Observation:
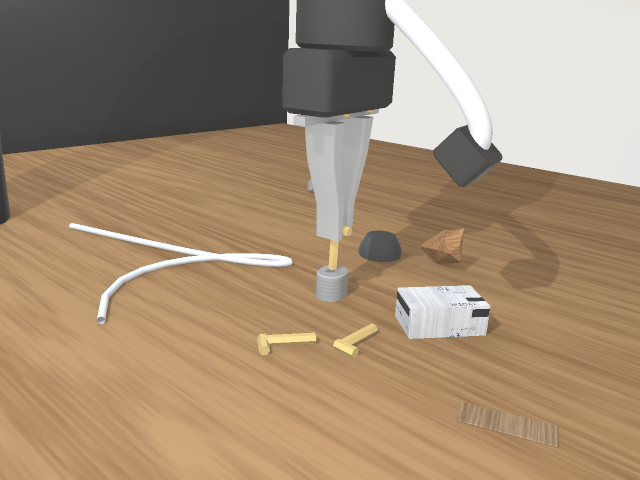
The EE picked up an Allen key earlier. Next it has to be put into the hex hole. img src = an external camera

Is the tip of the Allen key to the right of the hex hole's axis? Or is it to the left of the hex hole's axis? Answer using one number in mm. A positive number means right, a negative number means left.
+1.7
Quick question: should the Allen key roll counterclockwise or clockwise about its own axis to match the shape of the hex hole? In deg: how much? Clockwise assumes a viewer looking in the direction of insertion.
Can't tell exactly from this view: somewhere between 38 degrees clockwise and 12 degrees counterclockwise. A closer look or another angle would help.
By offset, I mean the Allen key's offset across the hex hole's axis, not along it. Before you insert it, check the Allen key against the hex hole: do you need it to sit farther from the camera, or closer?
Closer
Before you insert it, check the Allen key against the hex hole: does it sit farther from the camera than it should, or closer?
Farther
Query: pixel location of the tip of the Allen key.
(332, 268)
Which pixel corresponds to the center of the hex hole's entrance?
(330, 270)
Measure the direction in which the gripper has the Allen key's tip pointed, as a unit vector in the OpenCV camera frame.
[-0.06, 0.91, 0.41]
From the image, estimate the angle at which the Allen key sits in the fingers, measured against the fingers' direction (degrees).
5 degrees
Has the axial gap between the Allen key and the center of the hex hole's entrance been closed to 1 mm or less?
Yes
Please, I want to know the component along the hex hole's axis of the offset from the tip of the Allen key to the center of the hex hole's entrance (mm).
0.4 mm
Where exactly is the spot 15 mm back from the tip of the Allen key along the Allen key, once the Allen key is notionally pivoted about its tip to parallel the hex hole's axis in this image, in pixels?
(333, 250)
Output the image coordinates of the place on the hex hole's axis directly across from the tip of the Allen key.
(330, 270)
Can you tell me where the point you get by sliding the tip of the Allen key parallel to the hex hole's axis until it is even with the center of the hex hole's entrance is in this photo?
(332, 269)
